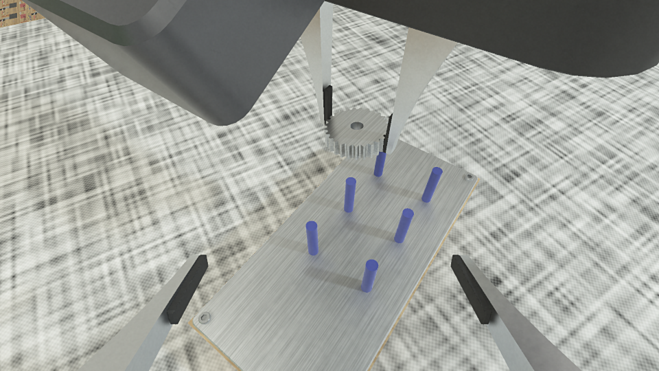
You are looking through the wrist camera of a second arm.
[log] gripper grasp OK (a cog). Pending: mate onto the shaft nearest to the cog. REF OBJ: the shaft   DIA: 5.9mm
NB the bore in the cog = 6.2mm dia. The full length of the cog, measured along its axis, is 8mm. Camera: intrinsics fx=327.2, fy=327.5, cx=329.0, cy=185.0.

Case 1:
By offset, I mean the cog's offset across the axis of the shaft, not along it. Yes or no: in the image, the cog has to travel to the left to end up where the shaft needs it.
Yes
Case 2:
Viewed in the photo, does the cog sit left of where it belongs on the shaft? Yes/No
No
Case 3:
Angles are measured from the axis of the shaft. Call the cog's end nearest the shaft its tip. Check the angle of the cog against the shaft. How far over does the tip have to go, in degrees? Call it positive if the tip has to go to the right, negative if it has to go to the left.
-4°
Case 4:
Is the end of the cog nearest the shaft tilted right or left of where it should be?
right
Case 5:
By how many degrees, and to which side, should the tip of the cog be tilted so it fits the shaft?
4° to the left
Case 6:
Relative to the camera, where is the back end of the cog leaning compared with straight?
Away from the camera
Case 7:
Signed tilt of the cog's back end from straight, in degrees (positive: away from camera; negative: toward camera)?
+5°
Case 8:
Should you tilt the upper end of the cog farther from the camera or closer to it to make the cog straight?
closer
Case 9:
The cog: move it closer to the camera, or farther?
Closer
